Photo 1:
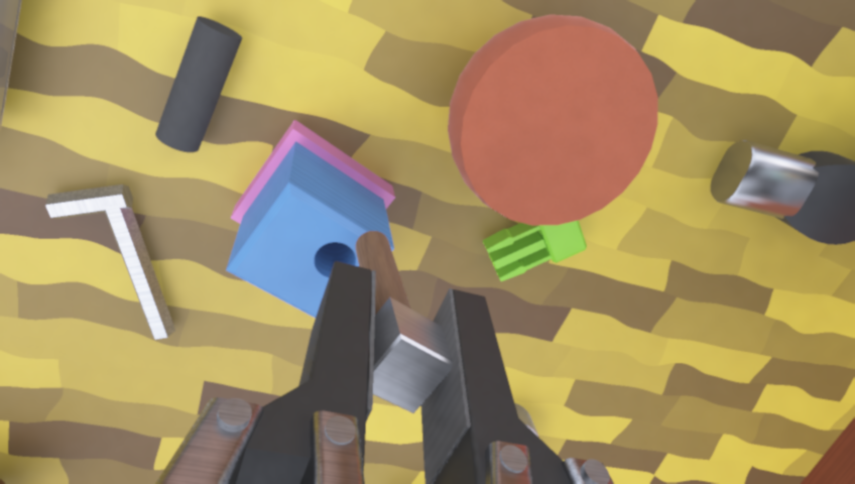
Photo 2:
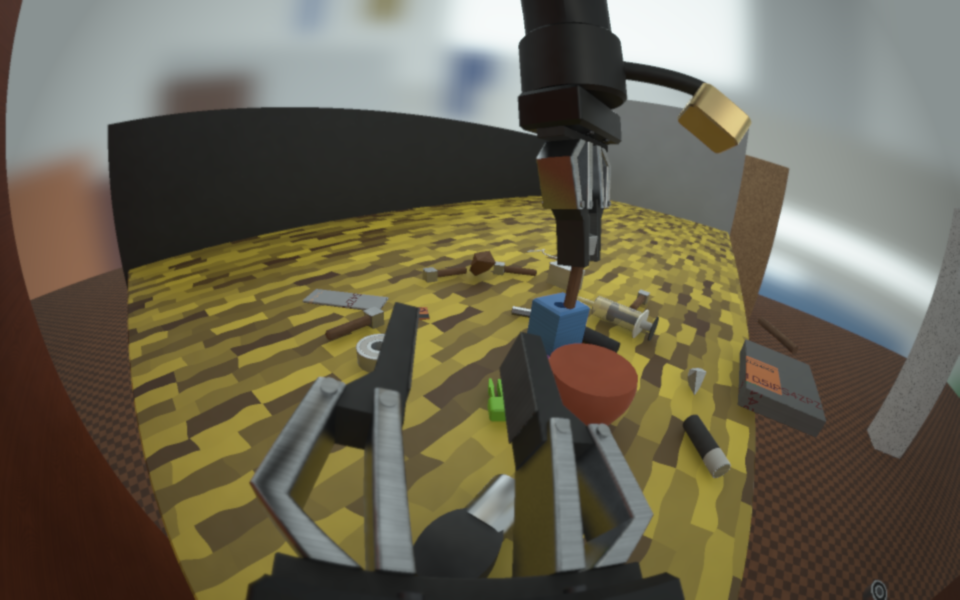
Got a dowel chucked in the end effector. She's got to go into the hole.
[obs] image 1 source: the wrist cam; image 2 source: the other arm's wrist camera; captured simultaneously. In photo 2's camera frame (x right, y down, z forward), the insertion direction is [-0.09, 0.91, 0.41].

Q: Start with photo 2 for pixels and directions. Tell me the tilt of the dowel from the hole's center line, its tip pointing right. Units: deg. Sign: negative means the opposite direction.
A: -1

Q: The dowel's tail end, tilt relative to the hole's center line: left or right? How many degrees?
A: right, 1°

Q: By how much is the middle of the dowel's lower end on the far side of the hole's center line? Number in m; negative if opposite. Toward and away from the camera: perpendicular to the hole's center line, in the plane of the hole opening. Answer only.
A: -0.011

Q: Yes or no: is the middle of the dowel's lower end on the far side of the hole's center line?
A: no

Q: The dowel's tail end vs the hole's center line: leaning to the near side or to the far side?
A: near side

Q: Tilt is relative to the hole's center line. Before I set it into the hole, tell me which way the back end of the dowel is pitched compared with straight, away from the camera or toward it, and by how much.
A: Toward the camera by 3°

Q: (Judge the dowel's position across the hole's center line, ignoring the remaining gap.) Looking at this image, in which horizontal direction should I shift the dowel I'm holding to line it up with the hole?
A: To the left.

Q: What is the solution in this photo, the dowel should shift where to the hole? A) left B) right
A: A

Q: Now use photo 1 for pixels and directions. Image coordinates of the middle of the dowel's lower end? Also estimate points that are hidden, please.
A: (371, 243)

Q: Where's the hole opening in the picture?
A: (335, 260)

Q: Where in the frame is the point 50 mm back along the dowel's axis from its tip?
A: (400, 350)

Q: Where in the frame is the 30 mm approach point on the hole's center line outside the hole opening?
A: (336, 320)

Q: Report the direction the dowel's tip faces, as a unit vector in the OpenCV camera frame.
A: [-0.20, -0.44, 0.88]

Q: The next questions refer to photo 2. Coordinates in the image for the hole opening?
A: (561, 304)

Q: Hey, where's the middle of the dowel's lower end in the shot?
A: (568, 307)

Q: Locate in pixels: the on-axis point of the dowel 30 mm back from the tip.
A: (576, 271)

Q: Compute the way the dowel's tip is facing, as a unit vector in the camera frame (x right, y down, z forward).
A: [-0.09, 0.88, 0.46]

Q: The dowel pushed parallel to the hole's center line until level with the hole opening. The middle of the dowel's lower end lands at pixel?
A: (567, 311)

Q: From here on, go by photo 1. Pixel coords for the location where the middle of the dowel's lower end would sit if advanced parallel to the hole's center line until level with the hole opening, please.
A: (370, 237)
